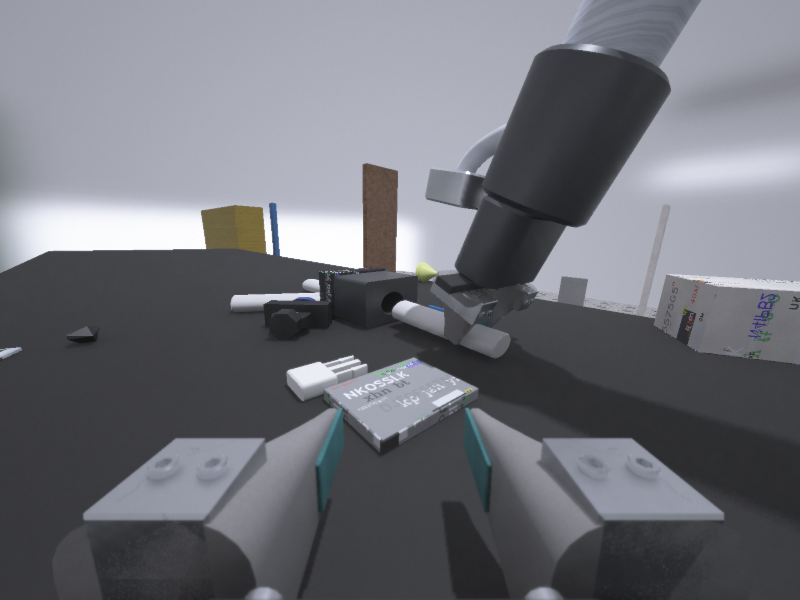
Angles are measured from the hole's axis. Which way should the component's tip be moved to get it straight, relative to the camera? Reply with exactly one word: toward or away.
toward

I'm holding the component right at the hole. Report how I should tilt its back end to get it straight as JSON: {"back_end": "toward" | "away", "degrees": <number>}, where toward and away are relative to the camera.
{"back_end": "away", "degrees": 2.3}

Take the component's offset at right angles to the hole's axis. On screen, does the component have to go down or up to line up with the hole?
Up

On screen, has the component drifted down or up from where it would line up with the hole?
Down

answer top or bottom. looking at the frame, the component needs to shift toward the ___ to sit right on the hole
top

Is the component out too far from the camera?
Yes

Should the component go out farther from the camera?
No

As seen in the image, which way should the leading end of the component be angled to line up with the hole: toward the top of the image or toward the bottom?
bottom

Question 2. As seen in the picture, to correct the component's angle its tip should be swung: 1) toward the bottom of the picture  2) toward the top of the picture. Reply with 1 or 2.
1

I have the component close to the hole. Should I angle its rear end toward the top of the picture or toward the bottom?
Top
